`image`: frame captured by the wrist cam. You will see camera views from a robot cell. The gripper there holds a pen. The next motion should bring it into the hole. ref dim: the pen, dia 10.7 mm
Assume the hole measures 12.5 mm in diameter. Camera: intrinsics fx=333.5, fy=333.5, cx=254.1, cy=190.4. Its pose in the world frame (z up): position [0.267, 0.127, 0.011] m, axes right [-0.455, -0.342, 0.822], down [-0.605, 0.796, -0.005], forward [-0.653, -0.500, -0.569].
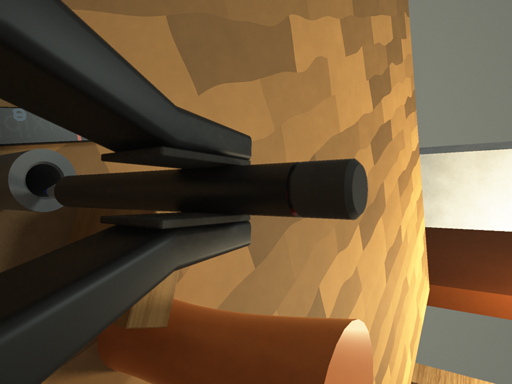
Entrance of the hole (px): [45, 180]
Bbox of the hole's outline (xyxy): [26, 163, 62, 197]
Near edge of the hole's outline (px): [26, 180]
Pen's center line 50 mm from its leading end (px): [126, 190]
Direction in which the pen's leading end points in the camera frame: [-0.82, 0.00, 0.57]
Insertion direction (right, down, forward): [-0.82, 0.00, 0.57]
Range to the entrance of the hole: 14.7 cm
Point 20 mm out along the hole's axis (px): [72, 179]
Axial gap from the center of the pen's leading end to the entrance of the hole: 0.1 mm
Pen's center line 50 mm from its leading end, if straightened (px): [126, 190]
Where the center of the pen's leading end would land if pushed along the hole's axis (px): [45, 191]
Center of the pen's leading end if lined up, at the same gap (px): [45, 180]
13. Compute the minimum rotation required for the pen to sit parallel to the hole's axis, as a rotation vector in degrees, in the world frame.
[0, 0, 0]
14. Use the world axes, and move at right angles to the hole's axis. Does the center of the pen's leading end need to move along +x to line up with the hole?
Yes
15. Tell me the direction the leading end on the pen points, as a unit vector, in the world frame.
[0.00, 0.00, -1.00]
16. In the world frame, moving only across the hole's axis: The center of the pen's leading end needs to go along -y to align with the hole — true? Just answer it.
Yes
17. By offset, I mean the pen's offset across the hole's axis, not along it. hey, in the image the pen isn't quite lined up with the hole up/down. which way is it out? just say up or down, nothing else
down
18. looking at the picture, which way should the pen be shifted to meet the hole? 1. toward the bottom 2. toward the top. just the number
2
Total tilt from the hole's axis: 0 degrees
